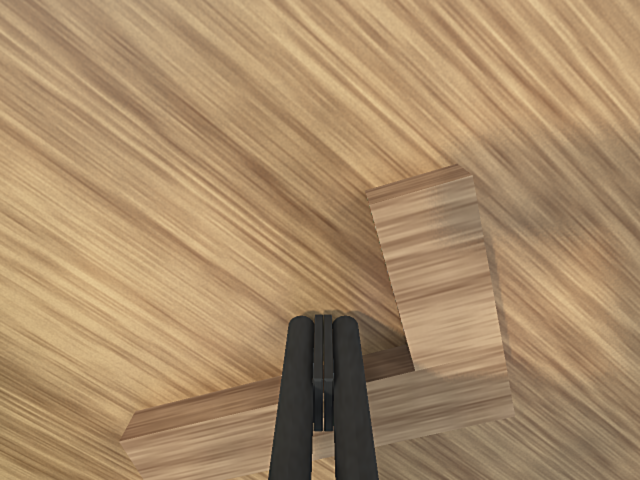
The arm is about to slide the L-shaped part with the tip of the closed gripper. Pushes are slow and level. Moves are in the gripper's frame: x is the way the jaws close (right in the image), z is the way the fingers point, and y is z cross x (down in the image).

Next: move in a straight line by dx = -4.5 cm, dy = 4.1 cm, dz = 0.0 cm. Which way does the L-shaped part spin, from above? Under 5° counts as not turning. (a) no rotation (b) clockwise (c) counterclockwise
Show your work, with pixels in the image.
The push goes from (323, 336) to (193, 435).
In the image, it goes mostly left.
The center of mass is at (346, 374).
The push's line passes above the center of mass.
Pushing left, above the center of mass, turns it counterclockwise.
Answer: c

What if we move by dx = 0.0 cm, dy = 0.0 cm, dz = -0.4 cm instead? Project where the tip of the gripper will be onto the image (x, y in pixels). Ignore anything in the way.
(323, 345)
